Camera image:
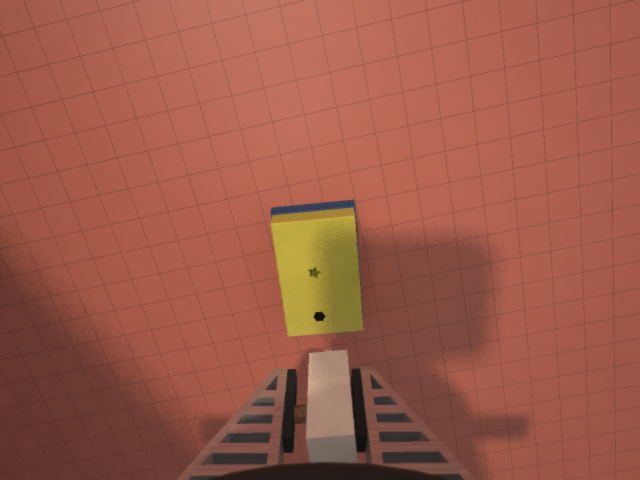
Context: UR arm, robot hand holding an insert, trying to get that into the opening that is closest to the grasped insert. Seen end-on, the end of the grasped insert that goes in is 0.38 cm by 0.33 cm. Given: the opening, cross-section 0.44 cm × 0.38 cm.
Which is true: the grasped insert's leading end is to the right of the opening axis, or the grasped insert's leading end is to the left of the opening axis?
right
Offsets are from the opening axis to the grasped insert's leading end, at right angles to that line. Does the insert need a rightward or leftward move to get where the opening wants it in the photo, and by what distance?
Leftward, 3.1 mm
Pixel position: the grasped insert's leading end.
(329, 354)
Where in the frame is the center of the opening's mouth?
(319, 316)
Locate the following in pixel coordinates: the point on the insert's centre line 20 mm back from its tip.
(330, 401)
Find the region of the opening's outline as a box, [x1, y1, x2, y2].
[313, 311, 325, 321]
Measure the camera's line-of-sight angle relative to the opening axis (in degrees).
33°
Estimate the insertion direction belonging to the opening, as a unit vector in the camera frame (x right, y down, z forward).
[0.00, -0.39, 0.92]
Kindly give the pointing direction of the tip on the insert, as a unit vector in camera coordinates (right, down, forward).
[0.00, -0.39, 0.92]
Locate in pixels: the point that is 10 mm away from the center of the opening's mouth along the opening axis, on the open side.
(319, 333)
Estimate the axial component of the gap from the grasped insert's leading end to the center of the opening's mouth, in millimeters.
20.9 mm
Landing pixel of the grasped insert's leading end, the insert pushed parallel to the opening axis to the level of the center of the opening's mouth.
(328, 316)
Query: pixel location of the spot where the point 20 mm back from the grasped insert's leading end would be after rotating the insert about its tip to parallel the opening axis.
(330, 401)
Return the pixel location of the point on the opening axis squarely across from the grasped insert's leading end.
(319, 354)
